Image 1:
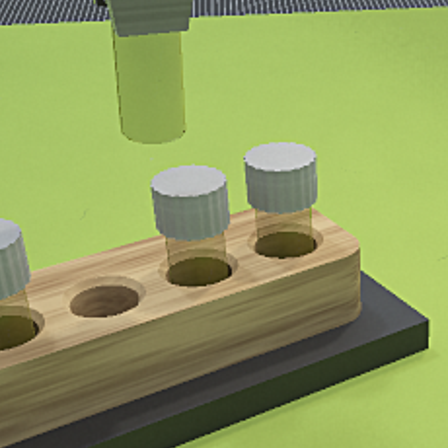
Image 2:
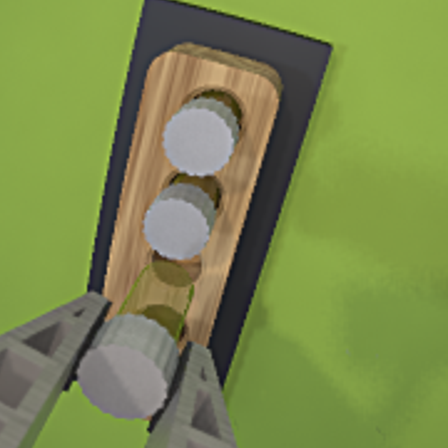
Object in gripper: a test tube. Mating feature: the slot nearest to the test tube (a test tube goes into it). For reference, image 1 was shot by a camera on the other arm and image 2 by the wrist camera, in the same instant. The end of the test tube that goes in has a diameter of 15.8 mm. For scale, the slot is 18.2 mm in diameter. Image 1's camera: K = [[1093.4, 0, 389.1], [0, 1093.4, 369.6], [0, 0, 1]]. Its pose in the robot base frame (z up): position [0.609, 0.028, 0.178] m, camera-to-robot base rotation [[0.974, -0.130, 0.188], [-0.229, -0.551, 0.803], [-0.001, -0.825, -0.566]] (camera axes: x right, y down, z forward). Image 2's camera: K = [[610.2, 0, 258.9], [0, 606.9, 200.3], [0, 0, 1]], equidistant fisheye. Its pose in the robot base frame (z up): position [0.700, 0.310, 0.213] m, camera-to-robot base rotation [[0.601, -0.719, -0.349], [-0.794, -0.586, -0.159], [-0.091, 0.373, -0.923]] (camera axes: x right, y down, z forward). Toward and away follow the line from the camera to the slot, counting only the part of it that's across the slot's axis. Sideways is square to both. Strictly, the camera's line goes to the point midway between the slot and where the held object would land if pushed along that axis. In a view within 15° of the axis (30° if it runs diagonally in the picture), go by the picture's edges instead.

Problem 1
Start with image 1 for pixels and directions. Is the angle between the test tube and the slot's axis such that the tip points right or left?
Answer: Left
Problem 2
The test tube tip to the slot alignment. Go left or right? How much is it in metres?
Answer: Left, 0.0183 m
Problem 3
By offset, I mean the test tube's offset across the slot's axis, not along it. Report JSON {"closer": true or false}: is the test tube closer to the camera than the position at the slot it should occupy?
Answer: {"closer": false}
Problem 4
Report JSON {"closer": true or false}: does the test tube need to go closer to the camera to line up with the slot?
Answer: {"closer": true}
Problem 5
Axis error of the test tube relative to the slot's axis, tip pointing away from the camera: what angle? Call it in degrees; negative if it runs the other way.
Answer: -1
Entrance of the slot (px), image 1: (103, 296)
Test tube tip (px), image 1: (153, 133)
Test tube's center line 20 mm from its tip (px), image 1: (147, 52)
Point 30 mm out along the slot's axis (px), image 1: (85, 191)
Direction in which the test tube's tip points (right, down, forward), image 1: [-0.05, 0.84, 0.54]
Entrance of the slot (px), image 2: (175, 267)
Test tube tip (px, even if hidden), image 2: (166, 285)
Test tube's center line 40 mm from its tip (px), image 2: (128, 368)
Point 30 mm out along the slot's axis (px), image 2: (154, 313)
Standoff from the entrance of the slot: 0.0417 m
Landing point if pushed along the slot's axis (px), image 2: (194, 223)
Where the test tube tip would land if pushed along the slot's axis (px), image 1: (172, 280)
